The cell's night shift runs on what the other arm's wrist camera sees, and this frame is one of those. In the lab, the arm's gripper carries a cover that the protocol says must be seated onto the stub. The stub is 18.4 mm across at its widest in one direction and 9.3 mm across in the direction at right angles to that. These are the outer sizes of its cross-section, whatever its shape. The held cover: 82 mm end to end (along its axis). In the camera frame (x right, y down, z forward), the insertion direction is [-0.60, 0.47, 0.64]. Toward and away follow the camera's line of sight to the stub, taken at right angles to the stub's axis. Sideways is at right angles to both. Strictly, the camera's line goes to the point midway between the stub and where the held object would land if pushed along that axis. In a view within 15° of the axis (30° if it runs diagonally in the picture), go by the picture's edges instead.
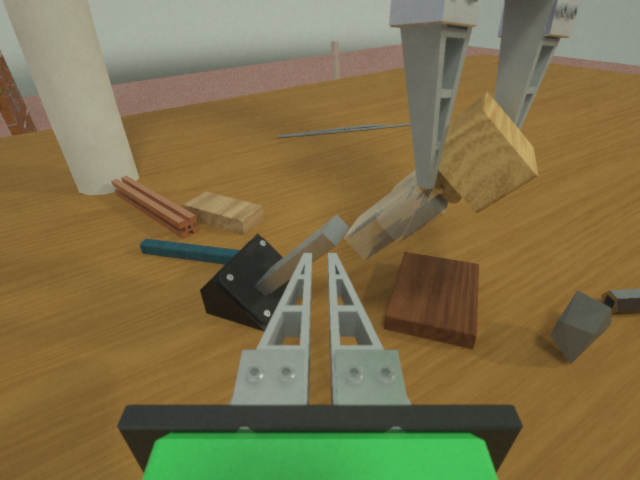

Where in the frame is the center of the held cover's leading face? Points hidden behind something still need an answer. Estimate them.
(361,237)

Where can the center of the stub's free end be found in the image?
(336,229)

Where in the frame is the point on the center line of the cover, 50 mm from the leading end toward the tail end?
(442,179)

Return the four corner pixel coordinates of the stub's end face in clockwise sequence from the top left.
(336,214), (349,227), (335,246), (322,232)

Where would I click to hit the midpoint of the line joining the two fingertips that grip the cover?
(462,177)

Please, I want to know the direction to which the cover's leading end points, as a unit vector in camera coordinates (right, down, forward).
[-0.62, 0.49, 0.61]

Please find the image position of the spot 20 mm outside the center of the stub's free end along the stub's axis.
(363,208)

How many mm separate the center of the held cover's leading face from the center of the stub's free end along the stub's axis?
2.2 mm

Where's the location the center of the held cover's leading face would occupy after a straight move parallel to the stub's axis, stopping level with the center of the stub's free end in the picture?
(358,239)

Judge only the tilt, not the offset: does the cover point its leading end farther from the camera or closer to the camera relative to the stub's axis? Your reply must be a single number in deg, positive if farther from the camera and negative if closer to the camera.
-3

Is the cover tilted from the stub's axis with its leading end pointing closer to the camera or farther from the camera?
closer

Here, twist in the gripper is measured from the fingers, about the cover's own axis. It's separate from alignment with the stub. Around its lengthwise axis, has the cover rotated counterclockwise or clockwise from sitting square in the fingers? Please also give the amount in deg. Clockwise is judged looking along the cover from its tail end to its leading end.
counterclockwise, 27°

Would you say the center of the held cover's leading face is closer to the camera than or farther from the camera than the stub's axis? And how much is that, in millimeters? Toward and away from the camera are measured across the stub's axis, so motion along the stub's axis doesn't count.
farther, 10.2 mm

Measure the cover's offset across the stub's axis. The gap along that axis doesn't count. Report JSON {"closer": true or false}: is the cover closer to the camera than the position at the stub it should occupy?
{"closer": false}

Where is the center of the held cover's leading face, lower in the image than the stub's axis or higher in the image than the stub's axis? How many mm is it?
lower, 10.8 mm

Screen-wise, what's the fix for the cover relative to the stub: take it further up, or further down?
Take it further up on the screen.
